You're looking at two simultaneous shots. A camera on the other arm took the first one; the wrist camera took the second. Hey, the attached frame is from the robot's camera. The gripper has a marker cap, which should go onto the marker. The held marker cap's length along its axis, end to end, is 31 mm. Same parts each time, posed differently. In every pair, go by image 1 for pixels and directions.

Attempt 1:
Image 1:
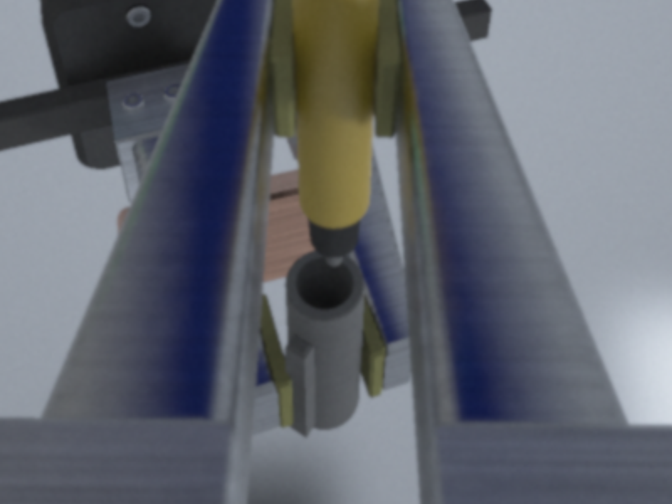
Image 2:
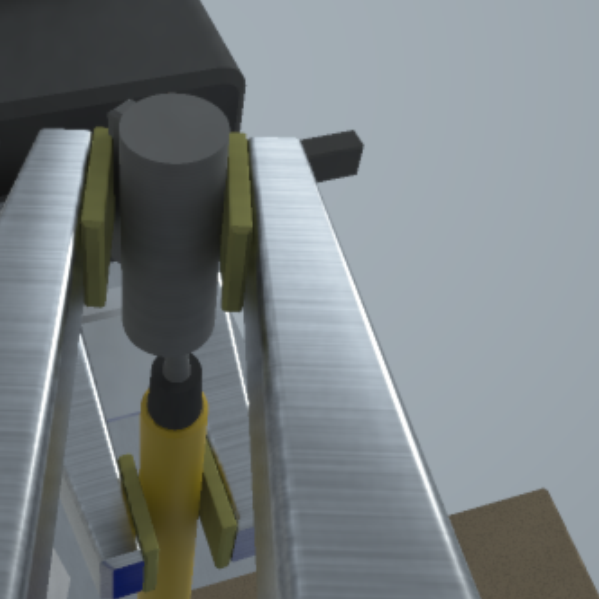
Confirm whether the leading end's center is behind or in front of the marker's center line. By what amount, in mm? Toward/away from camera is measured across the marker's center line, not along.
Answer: In front, 0.4 mm

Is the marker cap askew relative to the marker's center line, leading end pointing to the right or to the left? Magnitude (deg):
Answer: Right, 0.2 deg

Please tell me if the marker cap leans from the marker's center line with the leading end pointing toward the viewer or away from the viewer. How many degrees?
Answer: Away, 1.0 deg

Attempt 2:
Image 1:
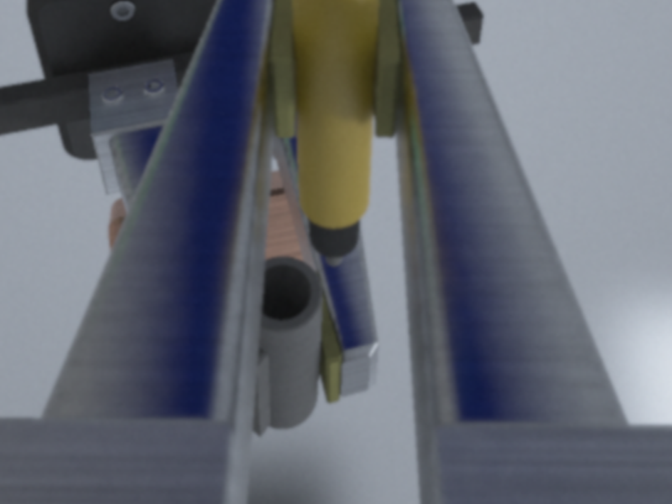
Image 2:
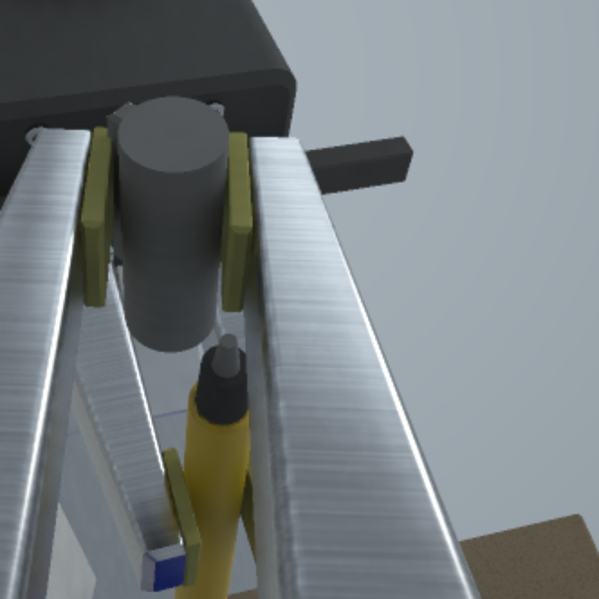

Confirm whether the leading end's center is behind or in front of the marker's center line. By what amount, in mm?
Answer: In front, 1.8 mm

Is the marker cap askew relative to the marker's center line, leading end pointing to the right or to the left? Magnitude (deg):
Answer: Right, 1.5 deg

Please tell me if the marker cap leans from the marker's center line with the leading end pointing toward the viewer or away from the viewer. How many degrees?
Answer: Toward, 2.3 deg

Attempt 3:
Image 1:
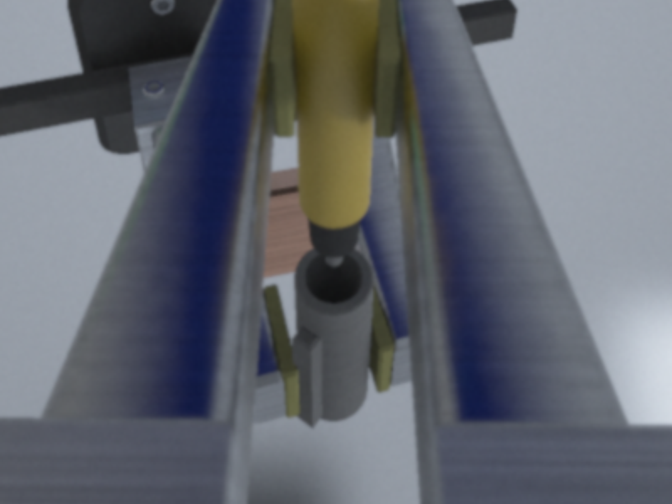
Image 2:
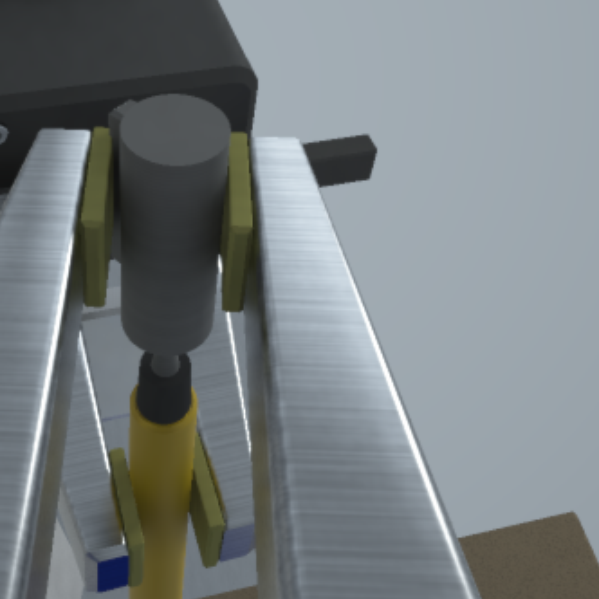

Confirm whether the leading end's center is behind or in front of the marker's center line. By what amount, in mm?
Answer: 0.0 mm

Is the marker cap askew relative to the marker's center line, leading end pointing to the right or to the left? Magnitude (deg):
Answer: 0.0 deg

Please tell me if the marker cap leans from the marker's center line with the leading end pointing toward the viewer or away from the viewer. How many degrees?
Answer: 0.0 deg

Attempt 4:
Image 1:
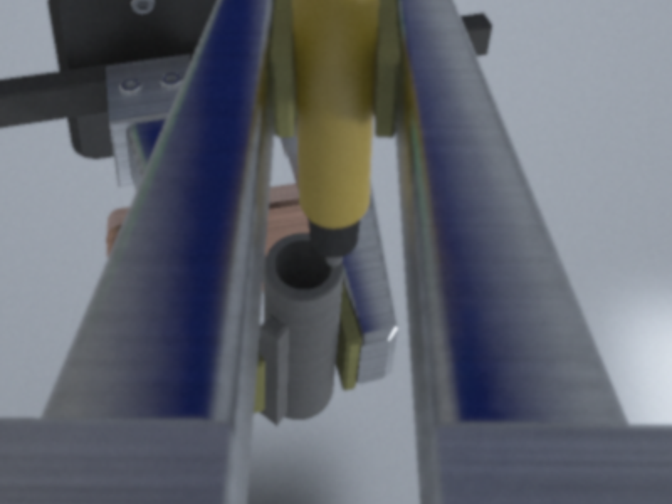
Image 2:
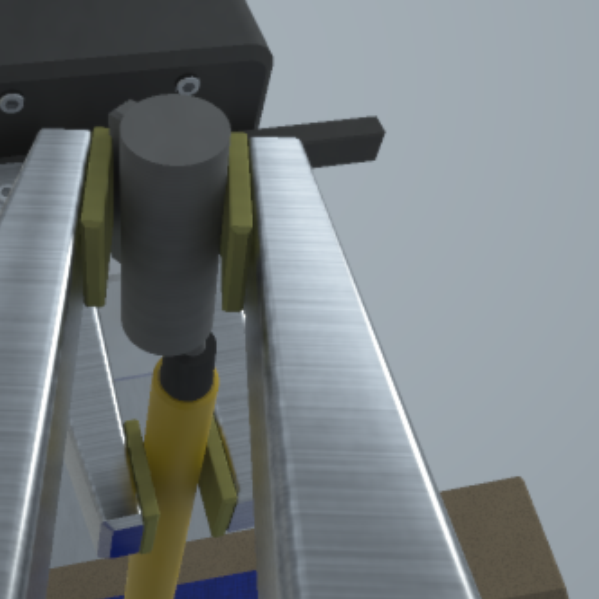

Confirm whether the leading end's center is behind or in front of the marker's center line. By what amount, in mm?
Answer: Behind, 1.3 mm

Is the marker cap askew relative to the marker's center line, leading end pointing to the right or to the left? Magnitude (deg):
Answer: Right, 2.5 deg

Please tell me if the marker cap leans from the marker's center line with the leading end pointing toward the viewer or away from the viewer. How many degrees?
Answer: Away, 3.2 deg

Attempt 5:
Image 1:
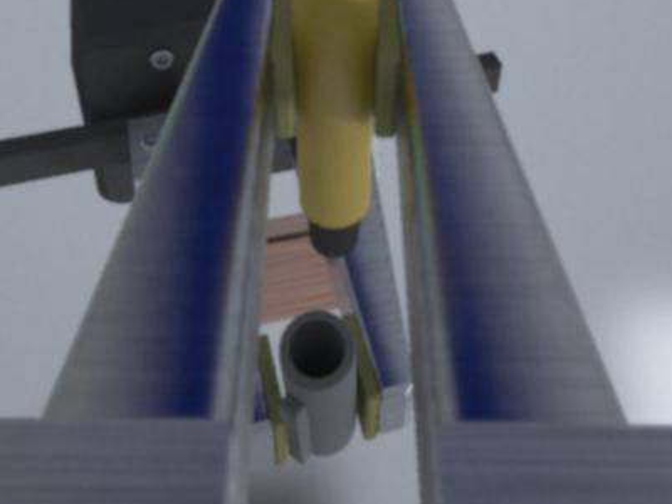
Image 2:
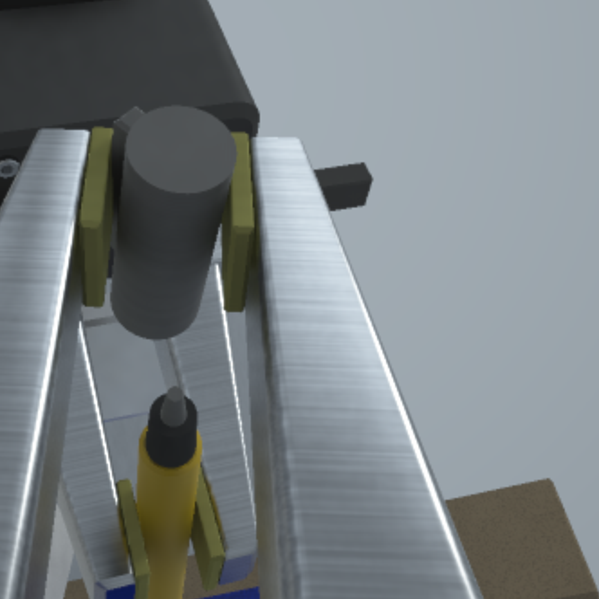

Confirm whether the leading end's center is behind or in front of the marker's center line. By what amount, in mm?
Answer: In front, 4.3 mm

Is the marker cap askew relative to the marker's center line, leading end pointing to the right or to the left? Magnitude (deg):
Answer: Left, 1.4 deg

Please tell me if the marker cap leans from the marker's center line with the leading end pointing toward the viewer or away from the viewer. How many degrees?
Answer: Toward, 7.8 deg

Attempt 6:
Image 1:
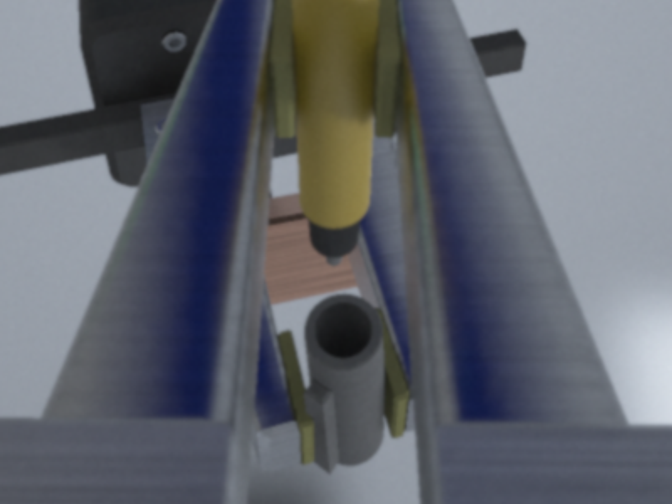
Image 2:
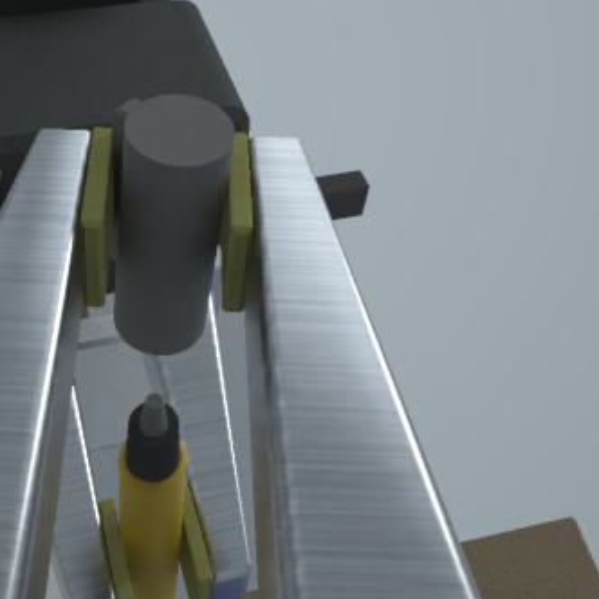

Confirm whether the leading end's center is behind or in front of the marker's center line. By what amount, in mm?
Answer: In front, 4.1 mm

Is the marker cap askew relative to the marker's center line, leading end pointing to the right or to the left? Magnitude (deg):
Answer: Left, 2.5 deg

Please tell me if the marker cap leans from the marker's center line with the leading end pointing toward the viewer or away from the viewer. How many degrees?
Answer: Toward, 0.8 deg
